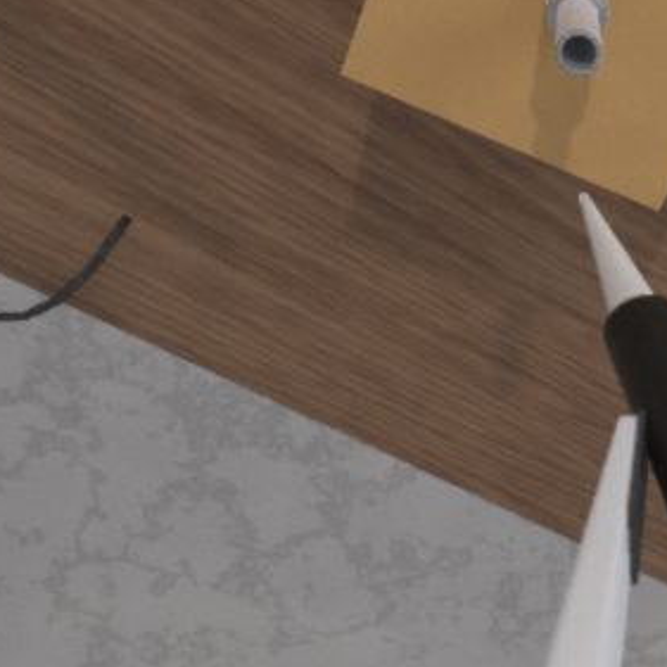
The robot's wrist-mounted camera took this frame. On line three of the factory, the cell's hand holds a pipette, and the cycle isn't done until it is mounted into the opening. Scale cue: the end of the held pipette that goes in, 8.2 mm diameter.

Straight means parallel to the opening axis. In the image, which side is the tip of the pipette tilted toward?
Left
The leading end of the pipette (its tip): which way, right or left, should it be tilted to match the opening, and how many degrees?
Right, 9°
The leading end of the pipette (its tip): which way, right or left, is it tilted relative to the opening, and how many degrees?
Left, 9°
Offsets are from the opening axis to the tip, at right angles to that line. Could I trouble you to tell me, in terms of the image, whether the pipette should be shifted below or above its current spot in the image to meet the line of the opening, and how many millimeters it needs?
Above, 9.9 mm
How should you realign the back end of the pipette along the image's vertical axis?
Tilt it up
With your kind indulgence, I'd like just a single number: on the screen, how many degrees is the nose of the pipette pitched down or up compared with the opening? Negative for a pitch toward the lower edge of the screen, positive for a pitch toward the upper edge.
+3°
